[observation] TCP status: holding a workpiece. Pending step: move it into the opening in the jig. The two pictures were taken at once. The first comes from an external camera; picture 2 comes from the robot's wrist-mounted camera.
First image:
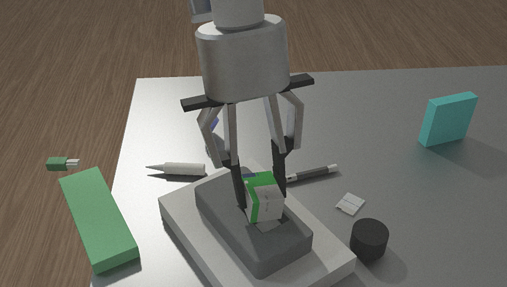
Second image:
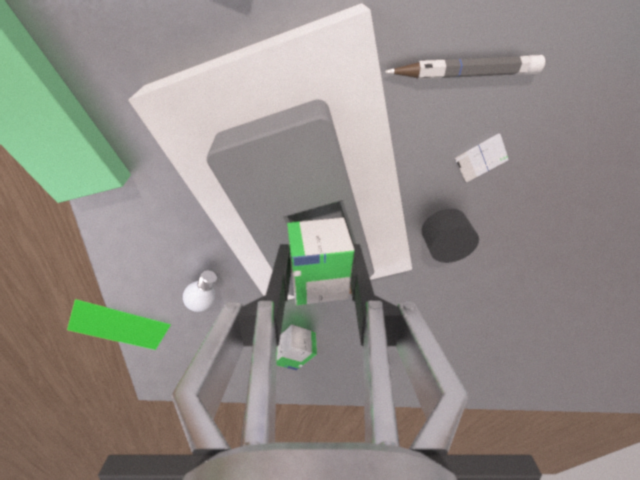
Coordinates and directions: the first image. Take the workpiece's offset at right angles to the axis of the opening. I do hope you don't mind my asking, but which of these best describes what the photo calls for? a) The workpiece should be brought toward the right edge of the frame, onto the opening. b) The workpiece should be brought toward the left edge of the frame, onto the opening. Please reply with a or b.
a
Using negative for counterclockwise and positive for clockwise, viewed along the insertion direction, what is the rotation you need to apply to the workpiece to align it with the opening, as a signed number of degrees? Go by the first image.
-17°
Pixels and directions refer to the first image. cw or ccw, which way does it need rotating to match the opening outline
ccw
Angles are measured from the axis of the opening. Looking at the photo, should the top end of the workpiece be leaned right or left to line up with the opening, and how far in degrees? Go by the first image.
Left, 6°
